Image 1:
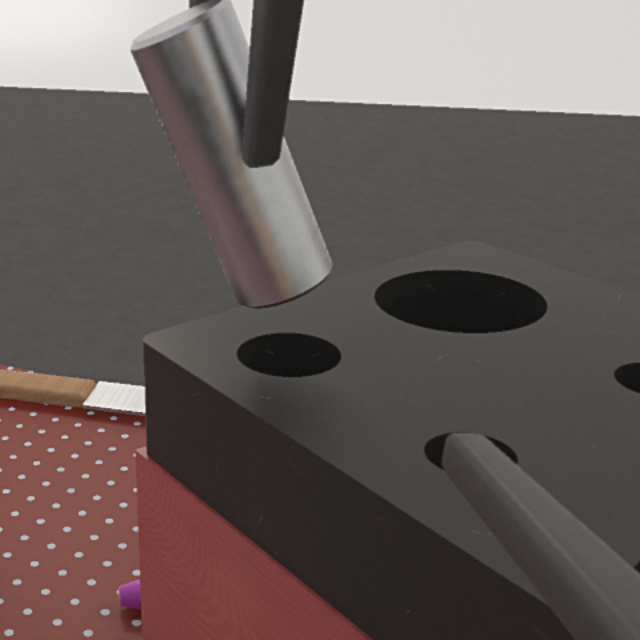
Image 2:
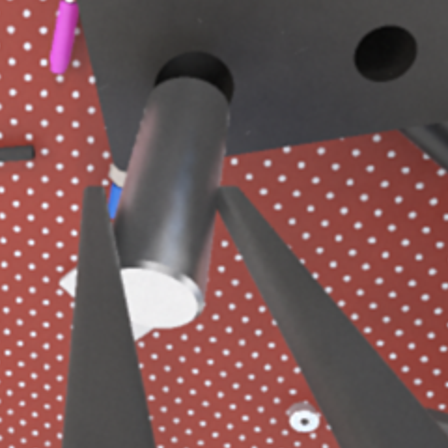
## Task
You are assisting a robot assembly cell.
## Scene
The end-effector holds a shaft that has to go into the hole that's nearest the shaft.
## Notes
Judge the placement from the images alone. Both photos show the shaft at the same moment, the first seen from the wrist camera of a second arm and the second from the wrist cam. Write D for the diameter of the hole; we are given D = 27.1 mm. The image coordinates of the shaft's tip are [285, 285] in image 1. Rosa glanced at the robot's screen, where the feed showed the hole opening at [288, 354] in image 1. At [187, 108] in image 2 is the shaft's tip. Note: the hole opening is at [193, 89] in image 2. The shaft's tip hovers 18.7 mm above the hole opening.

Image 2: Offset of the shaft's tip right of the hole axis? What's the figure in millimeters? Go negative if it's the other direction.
-2.9
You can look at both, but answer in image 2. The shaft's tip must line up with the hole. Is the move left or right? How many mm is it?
right, 2.9 mm
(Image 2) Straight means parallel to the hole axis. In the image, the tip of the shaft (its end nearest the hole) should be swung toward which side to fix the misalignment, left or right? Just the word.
left
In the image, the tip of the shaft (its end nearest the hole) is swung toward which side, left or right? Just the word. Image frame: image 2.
right
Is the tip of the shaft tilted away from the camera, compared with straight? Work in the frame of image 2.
No
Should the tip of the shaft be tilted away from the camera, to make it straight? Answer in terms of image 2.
Yes
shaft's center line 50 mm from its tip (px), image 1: [213, 109]
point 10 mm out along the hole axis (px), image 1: [289, 319]
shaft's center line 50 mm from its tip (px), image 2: [163, 226]
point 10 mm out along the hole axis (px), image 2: [195, 99]
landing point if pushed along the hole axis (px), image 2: [184, 89]
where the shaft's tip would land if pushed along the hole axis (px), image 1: [282, 349]
